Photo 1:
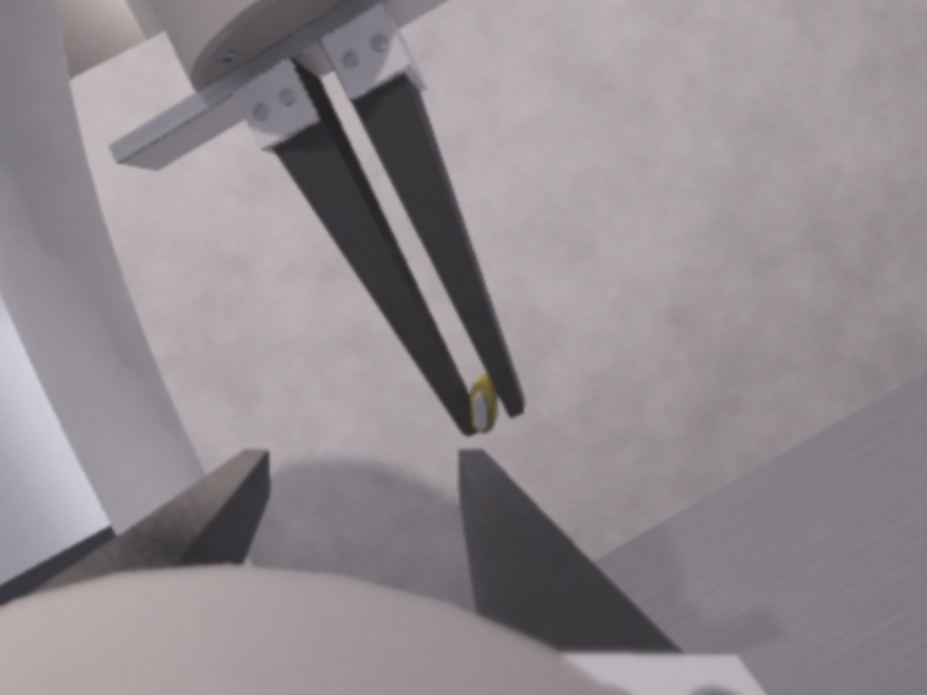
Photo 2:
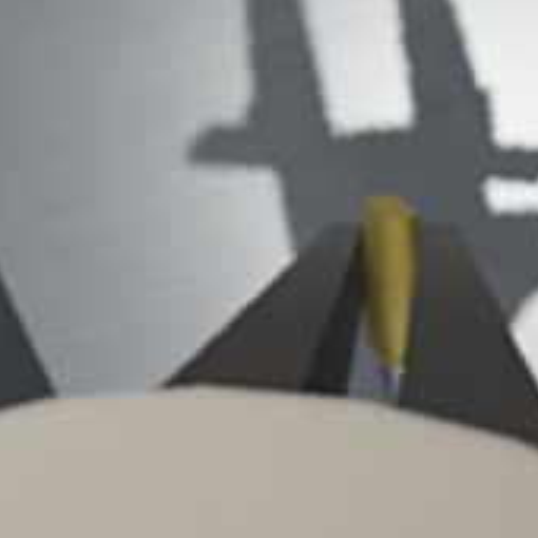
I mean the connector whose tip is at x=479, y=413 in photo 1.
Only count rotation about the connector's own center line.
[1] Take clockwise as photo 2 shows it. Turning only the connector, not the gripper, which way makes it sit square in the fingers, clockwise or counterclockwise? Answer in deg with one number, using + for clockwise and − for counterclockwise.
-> 22
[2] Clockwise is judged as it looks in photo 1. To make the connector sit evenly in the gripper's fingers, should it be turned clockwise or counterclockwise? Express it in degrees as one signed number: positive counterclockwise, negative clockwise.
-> 22
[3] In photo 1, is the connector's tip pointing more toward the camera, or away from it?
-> Toward
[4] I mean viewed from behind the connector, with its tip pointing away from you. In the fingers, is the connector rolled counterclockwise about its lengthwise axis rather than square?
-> Yes
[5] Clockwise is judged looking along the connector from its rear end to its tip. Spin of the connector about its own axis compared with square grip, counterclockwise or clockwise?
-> Counterclockwise
